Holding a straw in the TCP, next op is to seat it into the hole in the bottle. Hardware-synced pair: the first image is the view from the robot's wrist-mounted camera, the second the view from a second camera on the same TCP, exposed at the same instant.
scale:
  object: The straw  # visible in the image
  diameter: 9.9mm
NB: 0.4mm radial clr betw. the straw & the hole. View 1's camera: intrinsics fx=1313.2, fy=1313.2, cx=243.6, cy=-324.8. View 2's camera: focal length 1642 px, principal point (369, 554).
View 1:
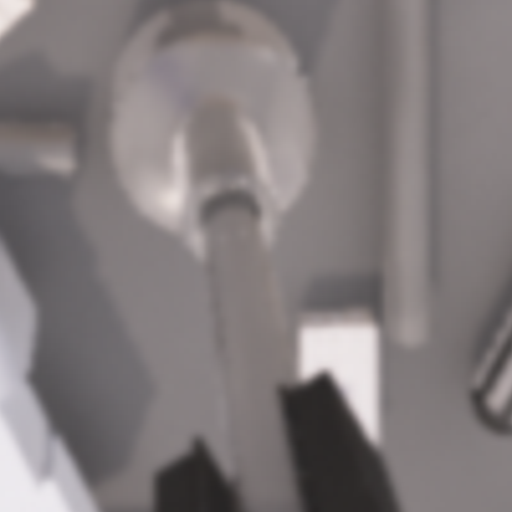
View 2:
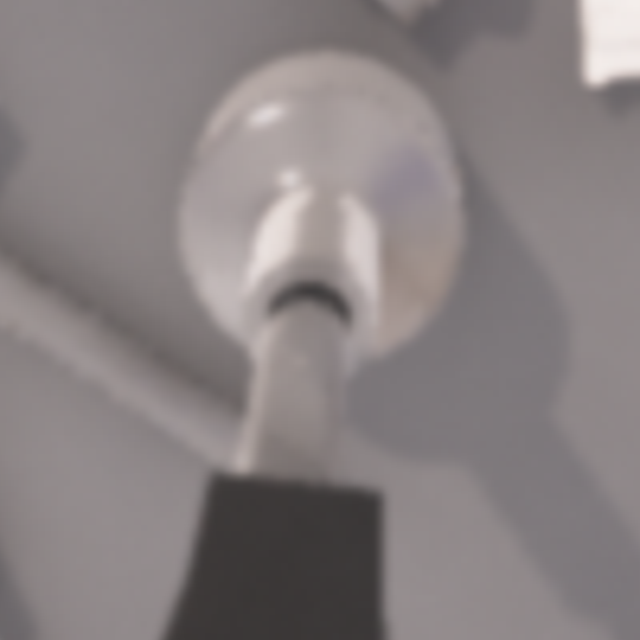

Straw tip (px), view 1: (232, 238)
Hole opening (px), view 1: (229, 218)
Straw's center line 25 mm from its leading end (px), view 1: (246, 317)
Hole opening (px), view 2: (308, 323)
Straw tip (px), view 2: (305, 344)
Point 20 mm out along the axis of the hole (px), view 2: (300, 385)
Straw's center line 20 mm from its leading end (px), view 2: (296, 411)
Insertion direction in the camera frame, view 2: [0.01, -0.46, 0.89]
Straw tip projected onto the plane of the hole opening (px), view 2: (308, 323)
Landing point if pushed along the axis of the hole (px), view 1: (229, 218)
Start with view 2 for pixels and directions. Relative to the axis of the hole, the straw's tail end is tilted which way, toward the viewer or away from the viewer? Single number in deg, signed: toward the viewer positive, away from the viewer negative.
0
